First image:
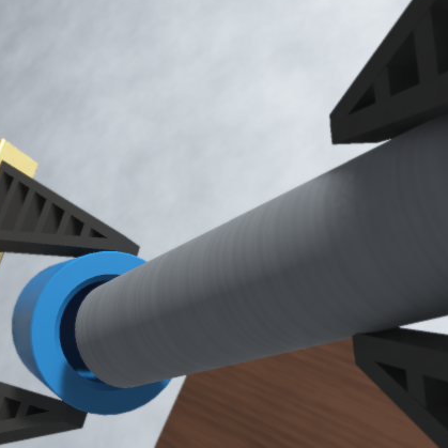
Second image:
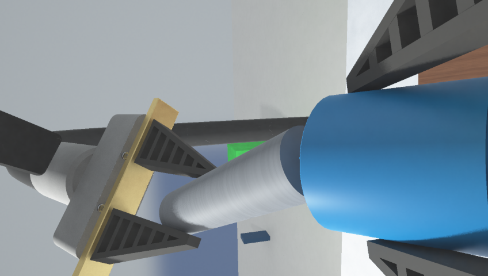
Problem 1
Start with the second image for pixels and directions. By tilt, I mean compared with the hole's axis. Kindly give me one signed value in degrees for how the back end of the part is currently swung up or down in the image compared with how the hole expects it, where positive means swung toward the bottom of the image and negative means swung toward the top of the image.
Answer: +17°
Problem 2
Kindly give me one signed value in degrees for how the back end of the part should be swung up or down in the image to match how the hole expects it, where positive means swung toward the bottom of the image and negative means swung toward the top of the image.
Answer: -17°
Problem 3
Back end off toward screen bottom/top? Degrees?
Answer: Toward screen bottom, 17°
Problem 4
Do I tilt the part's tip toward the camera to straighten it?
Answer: No.
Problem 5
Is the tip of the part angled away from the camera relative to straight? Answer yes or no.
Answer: no
